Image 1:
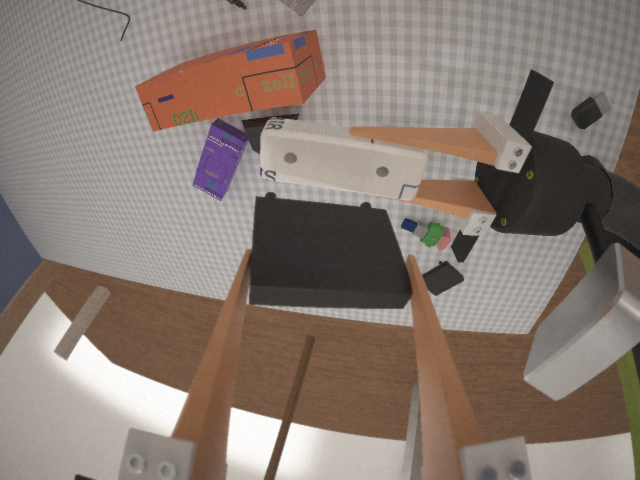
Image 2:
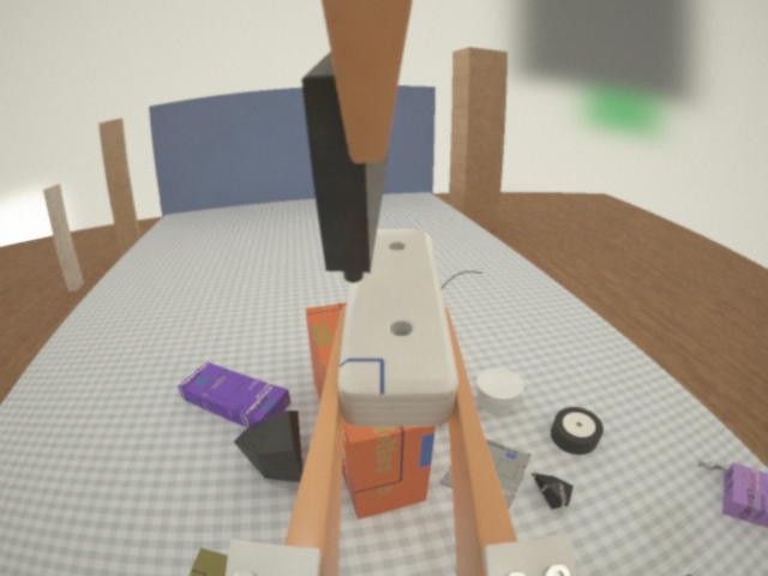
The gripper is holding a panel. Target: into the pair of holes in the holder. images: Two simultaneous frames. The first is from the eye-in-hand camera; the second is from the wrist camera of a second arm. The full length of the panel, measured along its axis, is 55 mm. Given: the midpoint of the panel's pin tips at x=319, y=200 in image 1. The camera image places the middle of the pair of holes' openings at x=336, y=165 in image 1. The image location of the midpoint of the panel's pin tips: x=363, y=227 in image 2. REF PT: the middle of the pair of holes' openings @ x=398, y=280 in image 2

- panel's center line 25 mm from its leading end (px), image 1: x=325, y=239
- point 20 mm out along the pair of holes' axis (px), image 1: x=335, y=189
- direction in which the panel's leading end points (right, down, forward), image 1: [-0.10, -0.71, 0.69]
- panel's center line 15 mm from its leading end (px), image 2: x=361, y=185
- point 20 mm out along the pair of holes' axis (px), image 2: x=400, y=222
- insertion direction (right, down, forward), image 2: [0.00, 0.82, 0.58]
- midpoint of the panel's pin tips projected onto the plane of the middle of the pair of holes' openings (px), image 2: x=365, y=269
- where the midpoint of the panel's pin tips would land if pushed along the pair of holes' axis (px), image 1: x=321, y=181
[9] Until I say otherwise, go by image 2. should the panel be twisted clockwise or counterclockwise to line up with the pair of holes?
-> counterclockwise
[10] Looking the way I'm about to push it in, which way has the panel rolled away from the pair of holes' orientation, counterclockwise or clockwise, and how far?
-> Clockwise, 4.6°.
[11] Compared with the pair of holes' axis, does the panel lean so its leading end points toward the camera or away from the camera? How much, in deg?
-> 9.5° away
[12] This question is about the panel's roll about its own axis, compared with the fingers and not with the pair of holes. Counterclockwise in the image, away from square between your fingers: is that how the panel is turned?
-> No
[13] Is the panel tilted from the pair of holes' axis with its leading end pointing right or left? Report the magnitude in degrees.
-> 0.7° right
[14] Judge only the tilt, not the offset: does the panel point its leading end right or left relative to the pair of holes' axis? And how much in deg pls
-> 0.7° right
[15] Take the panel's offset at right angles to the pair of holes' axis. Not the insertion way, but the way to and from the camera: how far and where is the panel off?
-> 6.1 mm too far from the camera
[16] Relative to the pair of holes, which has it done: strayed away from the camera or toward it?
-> away
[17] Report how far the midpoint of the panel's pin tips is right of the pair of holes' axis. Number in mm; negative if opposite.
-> -10.7
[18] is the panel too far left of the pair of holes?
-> yes
